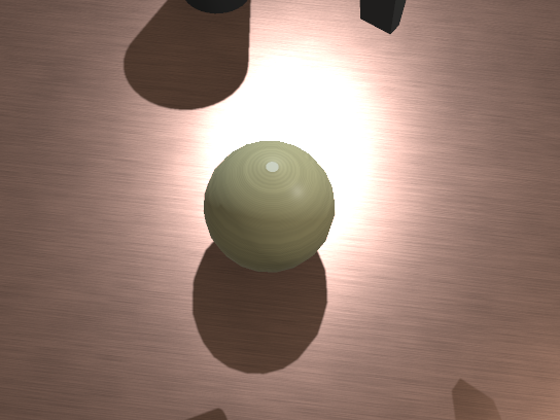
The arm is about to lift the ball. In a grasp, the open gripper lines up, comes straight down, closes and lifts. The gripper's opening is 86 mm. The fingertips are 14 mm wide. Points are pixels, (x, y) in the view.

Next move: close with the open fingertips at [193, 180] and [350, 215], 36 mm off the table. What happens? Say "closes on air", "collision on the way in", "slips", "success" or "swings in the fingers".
success
